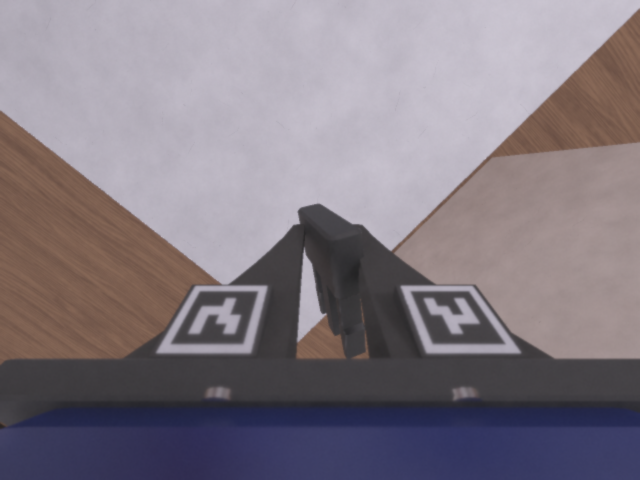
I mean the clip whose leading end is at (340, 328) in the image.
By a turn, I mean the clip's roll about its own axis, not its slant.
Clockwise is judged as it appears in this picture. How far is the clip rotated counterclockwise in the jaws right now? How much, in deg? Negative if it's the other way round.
19.0

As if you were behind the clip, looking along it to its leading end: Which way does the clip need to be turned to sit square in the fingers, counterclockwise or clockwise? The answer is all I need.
Clockwise

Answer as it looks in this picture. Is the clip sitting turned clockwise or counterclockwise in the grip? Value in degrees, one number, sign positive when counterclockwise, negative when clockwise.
19.0
